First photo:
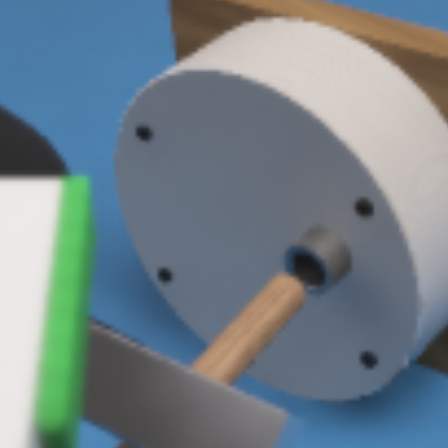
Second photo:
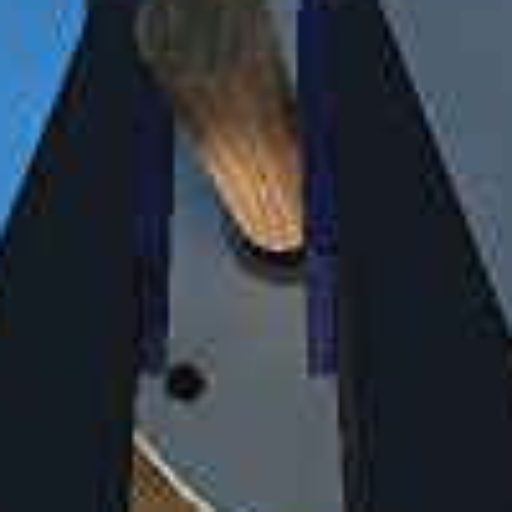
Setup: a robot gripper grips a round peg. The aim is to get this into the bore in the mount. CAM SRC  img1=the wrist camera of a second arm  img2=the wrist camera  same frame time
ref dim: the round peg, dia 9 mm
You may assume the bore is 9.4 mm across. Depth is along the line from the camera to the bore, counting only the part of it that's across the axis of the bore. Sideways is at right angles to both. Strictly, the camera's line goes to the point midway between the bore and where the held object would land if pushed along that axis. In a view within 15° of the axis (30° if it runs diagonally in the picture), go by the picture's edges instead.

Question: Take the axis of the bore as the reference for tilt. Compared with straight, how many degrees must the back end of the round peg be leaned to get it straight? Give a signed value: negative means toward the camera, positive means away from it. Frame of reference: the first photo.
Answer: +4°

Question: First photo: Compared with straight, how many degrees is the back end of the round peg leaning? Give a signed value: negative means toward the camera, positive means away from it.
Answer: -4°

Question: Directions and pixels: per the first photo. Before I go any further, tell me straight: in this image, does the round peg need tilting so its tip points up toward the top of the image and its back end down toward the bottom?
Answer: No

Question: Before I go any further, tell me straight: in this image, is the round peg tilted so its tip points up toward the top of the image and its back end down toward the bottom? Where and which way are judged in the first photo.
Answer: Yes
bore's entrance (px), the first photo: (306, 270)
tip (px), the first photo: (290, 289)
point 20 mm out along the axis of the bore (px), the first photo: (252, 317)
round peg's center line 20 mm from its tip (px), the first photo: (242, 341)
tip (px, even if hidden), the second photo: (281, 207)
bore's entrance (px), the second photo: (285, 223)
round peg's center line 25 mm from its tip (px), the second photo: (257, 152)
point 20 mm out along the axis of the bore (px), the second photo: (291, 185)
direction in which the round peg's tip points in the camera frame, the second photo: [0.11, 0.28, 0.95]
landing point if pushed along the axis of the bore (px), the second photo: (279, 220)
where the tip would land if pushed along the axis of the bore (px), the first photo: (309, 272)

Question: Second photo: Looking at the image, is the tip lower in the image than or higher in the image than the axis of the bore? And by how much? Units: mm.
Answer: 0.3 mm higher
